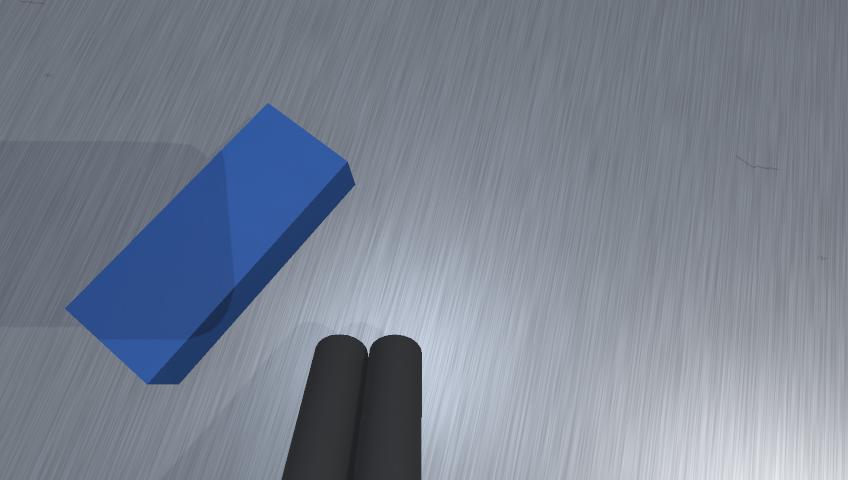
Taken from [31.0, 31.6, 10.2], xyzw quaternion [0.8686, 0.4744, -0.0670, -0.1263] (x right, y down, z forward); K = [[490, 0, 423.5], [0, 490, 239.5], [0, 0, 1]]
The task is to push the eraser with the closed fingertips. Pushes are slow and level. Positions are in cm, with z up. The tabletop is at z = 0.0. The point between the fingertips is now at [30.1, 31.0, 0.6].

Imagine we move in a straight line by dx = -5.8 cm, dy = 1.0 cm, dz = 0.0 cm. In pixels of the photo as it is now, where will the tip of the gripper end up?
[273, 110]

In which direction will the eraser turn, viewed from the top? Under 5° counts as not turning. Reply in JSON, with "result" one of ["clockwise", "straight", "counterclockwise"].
{"result": "counterclockwise"}

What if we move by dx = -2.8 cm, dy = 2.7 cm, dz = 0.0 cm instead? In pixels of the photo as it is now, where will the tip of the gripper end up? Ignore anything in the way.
[411, 174]

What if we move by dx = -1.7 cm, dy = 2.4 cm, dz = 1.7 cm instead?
[431, 191]

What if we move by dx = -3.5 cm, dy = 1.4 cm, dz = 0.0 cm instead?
[340, 179]
